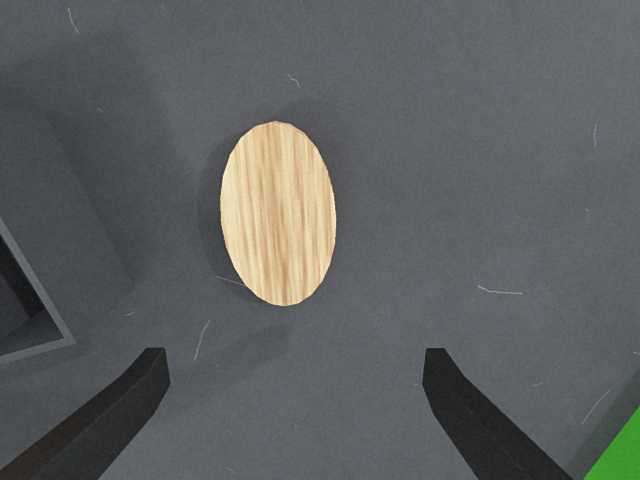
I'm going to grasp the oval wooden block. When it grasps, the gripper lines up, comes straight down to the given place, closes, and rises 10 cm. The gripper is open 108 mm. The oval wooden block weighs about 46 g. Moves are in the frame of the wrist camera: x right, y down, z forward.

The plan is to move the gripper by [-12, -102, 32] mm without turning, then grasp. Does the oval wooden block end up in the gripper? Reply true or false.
true
